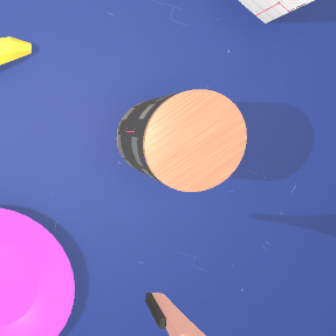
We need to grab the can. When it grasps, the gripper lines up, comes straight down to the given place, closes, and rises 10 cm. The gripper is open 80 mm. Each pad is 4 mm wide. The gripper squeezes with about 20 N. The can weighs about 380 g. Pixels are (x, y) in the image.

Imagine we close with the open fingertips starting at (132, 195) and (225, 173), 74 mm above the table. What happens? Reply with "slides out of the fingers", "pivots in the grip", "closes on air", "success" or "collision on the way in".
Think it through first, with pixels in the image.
Way in: clear.
The fingers overlap it by 36 mm from their tips.
They meet a corner or a slope.
That's too steep for friction to hold.
Answer: slides out of the fingers
